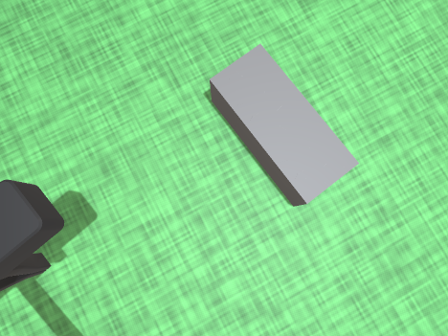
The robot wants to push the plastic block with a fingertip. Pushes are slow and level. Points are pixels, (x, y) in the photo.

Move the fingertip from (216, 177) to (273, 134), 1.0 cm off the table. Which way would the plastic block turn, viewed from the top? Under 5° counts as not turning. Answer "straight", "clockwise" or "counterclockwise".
straight

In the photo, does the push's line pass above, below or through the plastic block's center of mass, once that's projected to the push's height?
Through it

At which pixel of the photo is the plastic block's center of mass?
(277, 129)
